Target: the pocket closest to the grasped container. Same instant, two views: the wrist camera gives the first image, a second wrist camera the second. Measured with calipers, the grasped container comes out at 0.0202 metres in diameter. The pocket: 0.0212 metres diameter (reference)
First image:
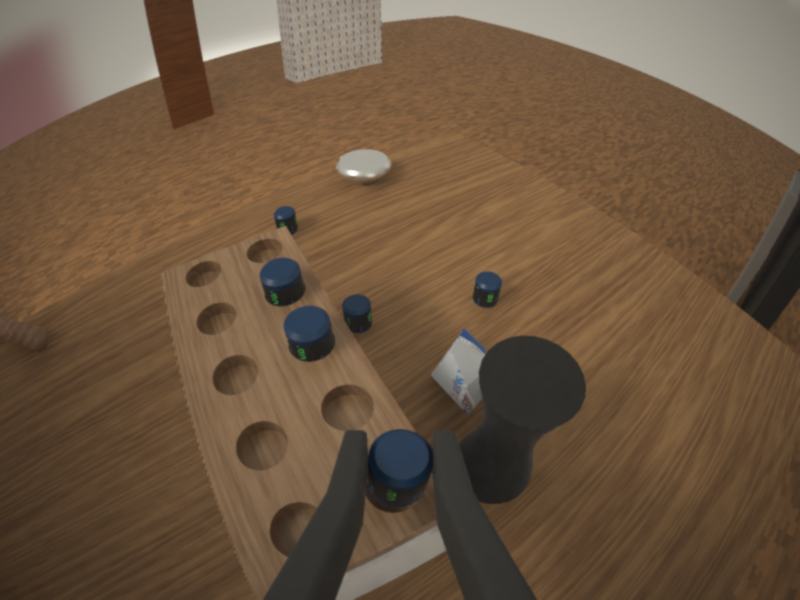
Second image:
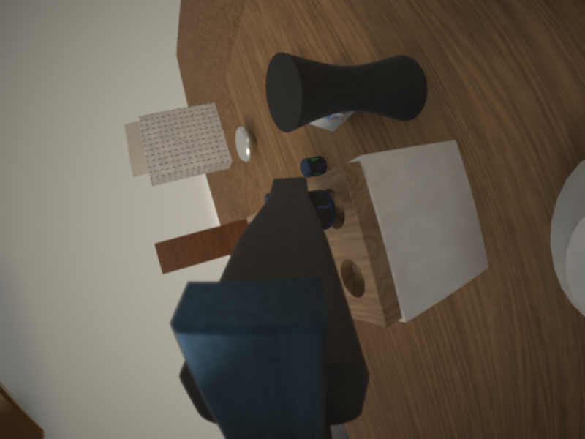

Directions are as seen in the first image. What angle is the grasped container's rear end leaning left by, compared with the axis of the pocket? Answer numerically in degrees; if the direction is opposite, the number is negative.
-4
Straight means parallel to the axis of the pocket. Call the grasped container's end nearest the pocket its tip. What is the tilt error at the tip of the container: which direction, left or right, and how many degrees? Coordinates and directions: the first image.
Left, 4°
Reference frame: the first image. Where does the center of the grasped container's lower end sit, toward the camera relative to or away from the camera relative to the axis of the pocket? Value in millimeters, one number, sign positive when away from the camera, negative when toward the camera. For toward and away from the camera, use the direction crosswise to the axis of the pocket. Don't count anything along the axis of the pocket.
-0.4
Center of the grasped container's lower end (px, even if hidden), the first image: (396, 482)
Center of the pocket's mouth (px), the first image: (393, 484)
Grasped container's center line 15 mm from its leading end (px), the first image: (399, 465)
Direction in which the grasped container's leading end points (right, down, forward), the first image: [-0.07, 0.71, 0.70]
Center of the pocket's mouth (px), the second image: (332, 209)
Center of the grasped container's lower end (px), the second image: (326, 208)
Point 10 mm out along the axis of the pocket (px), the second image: (315, 213)
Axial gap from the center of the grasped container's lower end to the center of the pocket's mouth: 3.9 mm
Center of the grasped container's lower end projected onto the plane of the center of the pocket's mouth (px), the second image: (332, 207)
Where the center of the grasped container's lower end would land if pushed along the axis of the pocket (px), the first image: (396, 485)
